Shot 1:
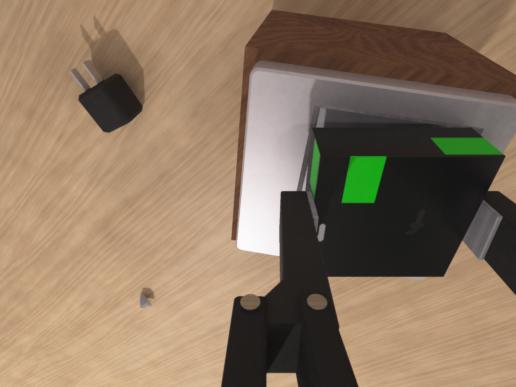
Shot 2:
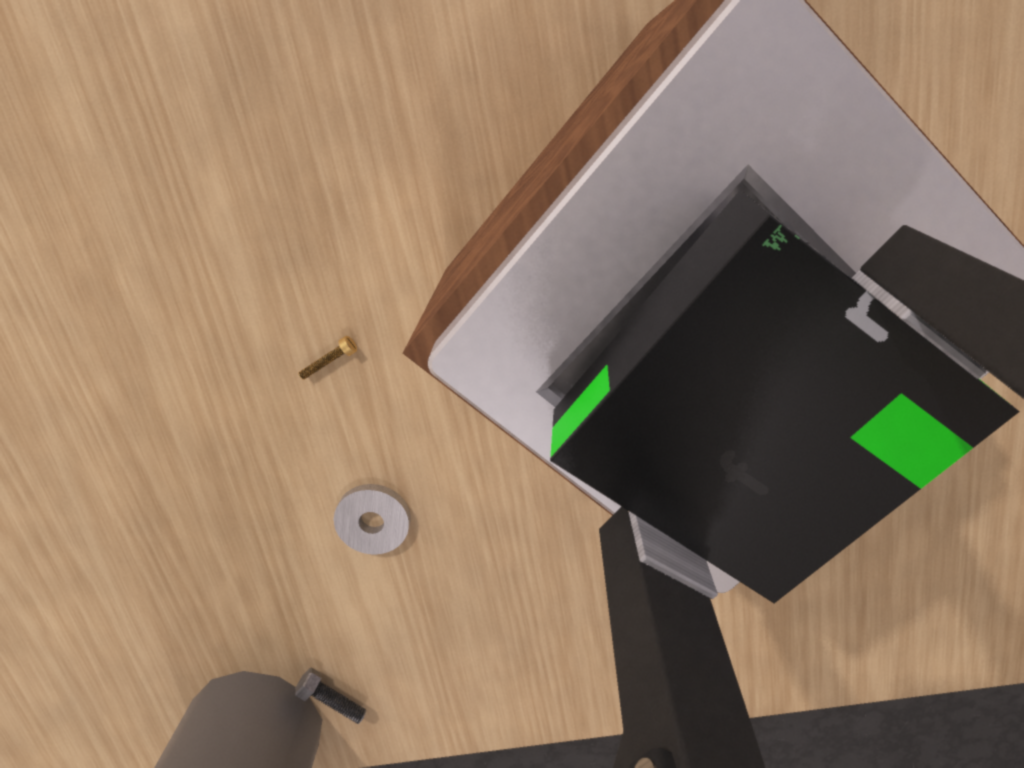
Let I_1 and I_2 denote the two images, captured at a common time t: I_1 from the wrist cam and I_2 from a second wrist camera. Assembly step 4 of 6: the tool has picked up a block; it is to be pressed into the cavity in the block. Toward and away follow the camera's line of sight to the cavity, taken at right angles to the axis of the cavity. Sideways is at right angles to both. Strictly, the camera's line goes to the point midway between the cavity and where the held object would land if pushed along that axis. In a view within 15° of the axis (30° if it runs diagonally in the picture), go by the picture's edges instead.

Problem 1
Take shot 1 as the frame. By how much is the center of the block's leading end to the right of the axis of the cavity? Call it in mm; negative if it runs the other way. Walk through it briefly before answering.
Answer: Leading end at (374, 191), cavity at (372, 184)
Gap along the axis ≈ 5.4 mm
Pushed straight in, it lands at (372, 184)
Its miss has a component of 0.0 px to the right
Scale that way ≈ 2.41 px/mm
Offset = 0.0 / 2.41 = 0.0 mm
So: 0.0
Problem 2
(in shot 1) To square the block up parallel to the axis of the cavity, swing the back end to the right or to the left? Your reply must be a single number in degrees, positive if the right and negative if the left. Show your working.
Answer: Leading end at (374, 191)
20 mm back along its center line: (389, 222)
If it were straight, that would be at (382, 222)
The difference has a component of 6.7 px to the right
At about 2.82 px/mm, that's 6.7 / 2.82 = 2.4 mm
Its back end leans asin(2.4 / 20) = 7° that way, so its leading end points to the left
So: -7
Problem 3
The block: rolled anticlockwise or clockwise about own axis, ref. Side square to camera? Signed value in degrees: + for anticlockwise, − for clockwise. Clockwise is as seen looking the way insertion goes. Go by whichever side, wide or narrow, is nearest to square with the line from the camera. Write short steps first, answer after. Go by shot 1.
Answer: Across its leading end, its midline runs from (305, 191) to (444, 191)
Square to the camera, that would run from (311, 218) to (446, 160)
So it's rolled about 31° clockwise
So: -31
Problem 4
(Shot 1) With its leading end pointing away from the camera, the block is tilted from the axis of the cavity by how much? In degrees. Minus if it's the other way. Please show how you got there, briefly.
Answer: Leading end at (374, 191)
20 mm back along its center line: (389, 222)
If it were straight, that would be at (382, 222)
The difference has a component of 2.5 px further from the camera
At about 2.0 px/mm, that's 2.5 / 2.0 = 1.2 mm
Its back end leans asin(1.2 / 20) = 3° that way, so its leading end points nearer to the camera
So: -3
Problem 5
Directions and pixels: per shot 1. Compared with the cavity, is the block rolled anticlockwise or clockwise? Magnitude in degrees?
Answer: Anticlockwise, 6 degrees
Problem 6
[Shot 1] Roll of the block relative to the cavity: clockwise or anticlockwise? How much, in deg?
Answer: Anticlockwise, 6 degrees
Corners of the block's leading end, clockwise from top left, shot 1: (311, 127), (471, 127), (423, 241), (299, 241)
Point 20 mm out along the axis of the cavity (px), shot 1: (380, 213)
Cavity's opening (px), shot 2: (738, 377)
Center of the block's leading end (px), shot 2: (746, 386)
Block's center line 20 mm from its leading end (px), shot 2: (770, 434)
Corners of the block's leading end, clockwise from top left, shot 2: (739, 189), (957, 361), (750, 538), (553, 408)
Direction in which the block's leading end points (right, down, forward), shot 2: [0.09, -0.45, 0.89]
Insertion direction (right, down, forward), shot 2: [0.00, -0.36, 0.93]
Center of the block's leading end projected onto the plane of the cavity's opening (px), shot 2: (738, 377)
